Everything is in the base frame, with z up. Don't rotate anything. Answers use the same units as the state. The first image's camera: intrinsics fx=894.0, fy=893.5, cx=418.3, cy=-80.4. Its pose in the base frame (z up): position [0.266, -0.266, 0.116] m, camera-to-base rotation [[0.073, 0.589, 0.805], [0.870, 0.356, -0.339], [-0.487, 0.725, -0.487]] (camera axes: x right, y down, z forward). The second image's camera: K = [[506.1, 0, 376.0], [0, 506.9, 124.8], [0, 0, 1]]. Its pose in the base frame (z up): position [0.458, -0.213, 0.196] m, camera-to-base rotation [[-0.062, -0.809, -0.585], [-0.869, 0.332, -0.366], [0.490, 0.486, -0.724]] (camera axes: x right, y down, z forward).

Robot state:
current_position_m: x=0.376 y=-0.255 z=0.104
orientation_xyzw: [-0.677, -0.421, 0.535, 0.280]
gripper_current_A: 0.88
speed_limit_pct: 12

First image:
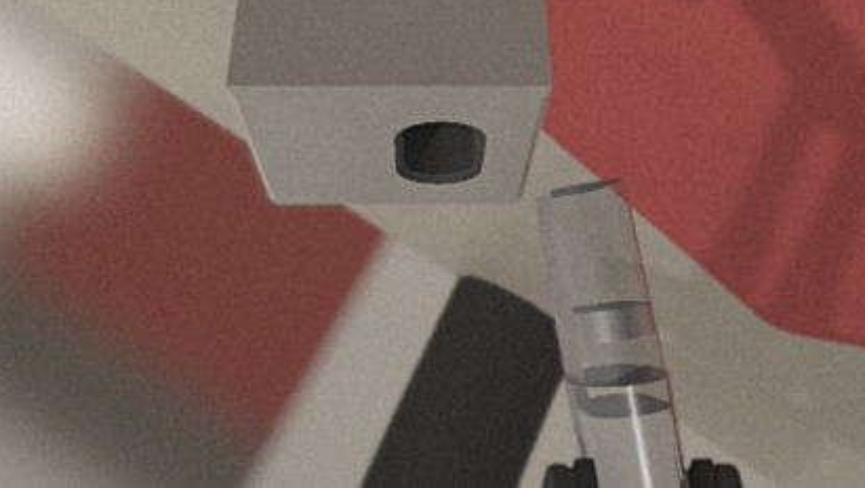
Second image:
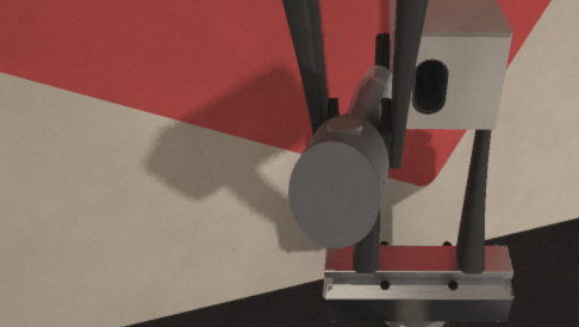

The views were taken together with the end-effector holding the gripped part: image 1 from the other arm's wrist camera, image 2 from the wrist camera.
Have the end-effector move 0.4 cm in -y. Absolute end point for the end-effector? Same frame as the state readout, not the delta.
x=0.376 y=-0.259 z=0.104
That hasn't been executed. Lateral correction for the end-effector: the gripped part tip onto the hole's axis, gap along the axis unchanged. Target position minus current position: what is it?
x=-0.002 y=-0.014 z=0.008
